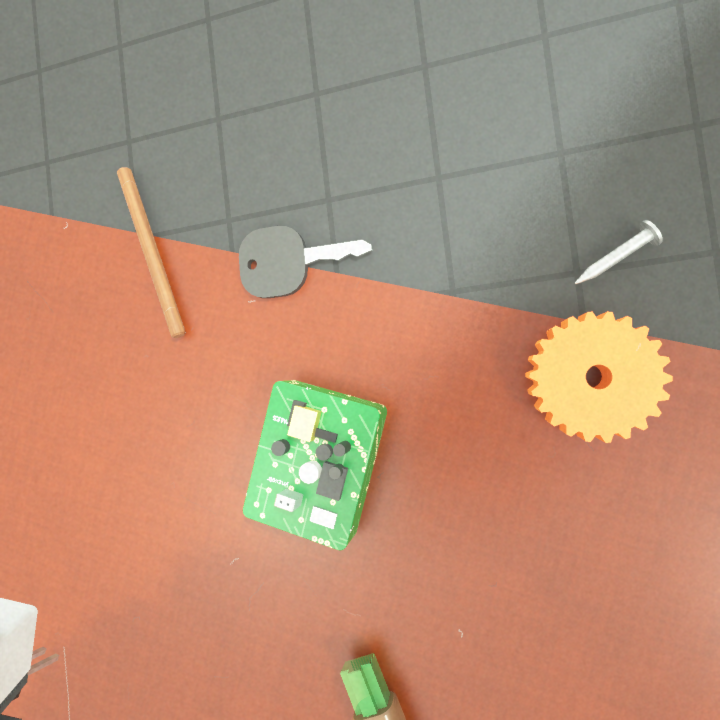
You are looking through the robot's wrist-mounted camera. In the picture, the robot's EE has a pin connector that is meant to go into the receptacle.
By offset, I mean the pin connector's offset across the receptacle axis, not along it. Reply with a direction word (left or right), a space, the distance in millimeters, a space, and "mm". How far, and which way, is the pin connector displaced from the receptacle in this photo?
left 3 mm
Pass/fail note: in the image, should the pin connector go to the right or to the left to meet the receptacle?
To the right
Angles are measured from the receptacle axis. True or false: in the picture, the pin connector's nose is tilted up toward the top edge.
False
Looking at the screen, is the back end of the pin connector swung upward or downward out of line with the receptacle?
upward
